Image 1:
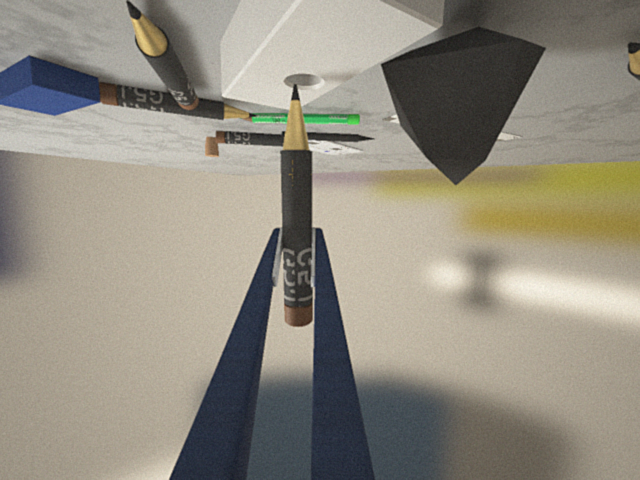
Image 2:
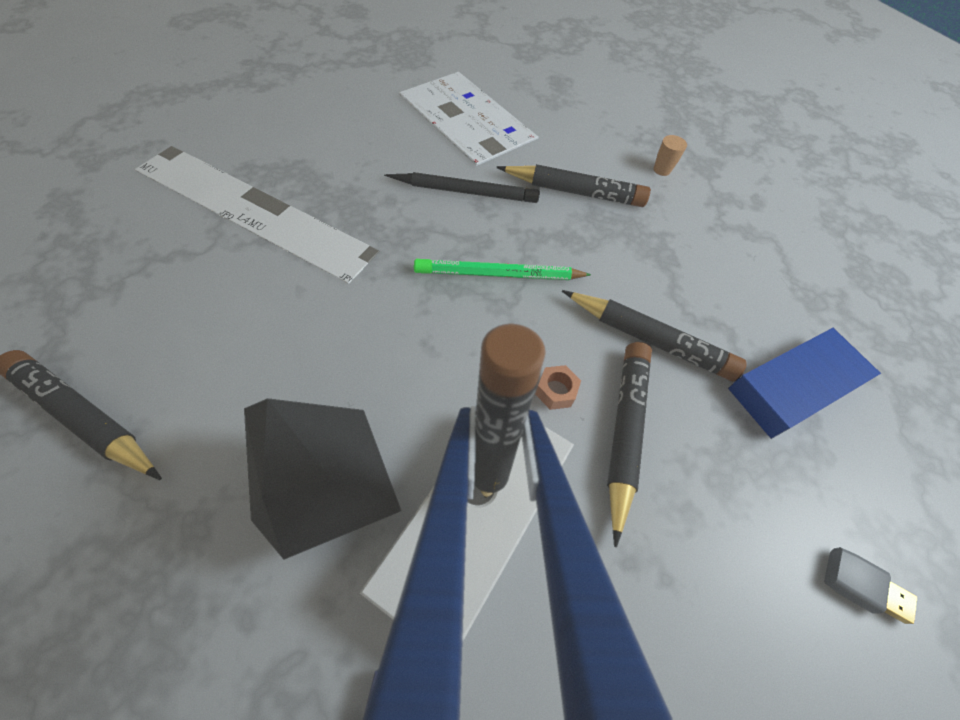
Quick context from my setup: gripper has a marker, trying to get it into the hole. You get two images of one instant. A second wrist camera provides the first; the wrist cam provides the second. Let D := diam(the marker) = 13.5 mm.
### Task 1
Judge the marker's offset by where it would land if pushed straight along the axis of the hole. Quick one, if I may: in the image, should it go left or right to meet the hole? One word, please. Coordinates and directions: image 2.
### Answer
left
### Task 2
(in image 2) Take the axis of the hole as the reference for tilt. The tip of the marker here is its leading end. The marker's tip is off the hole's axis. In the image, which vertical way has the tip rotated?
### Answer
Down
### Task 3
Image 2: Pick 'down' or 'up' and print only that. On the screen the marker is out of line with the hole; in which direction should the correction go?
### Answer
up
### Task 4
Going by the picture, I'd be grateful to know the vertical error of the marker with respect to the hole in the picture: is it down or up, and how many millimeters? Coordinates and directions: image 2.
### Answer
Down, 5 mm
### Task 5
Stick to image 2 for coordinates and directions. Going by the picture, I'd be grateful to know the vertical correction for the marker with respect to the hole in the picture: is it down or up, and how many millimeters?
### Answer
Up, 5 mm
